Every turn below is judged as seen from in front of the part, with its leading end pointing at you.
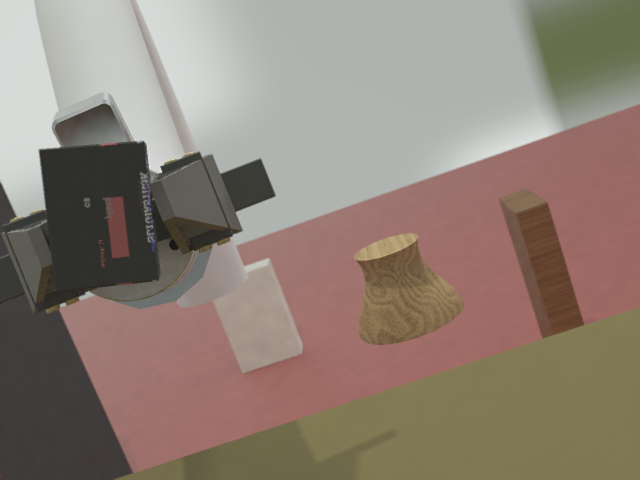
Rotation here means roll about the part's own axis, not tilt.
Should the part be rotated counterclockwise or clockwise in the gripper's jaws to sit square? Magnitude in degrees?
16° counterclockwise
